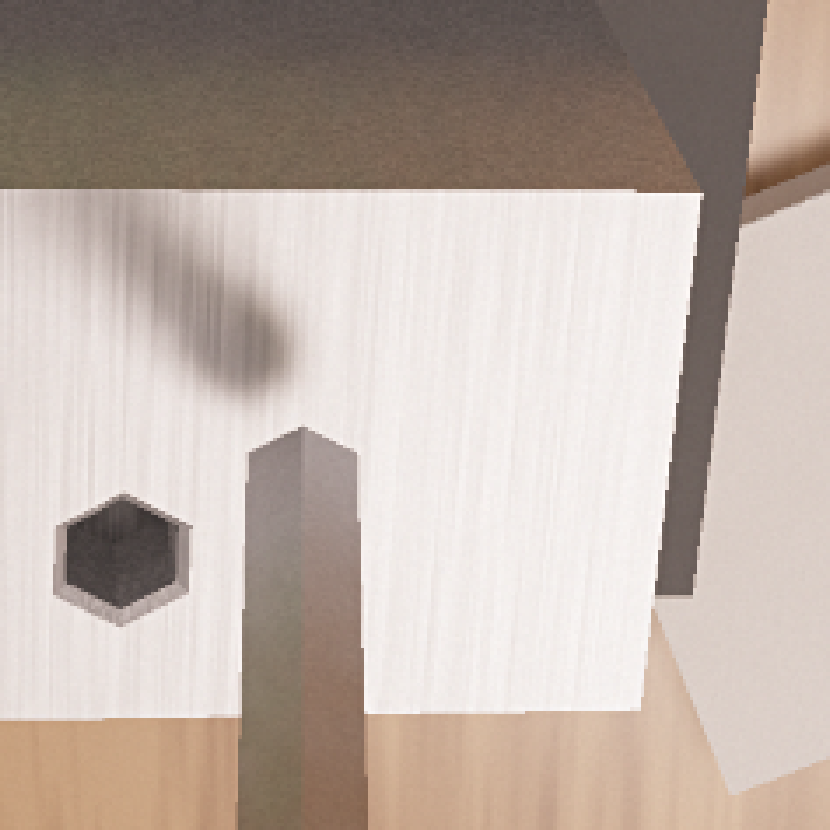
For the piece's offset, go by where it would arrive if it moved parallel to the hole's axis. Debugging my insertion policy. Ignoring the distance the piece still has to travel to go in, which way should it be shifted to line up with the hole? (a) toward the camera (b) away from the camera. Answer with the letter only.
b
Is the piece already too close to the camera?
Yes
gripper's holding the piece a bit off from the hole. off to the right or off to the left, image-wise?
to the right
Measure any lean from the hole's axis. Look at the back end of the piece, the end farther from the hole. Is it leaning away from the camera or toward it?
Away
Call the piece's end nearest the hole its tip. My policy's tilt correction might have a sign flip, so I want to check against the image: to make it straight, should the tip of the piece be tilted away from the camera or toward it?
The tip should be tilted away from the camera.
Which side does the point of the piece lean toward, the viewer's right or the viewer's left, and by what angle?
The viewer's right, 7°
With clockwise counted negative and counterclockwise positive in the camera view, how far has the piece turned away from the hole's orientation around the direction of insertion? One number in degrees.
+3°
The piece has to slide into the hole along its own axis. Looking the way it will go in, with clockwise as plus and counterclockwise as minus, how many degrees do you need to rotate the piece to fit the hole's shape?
+3°
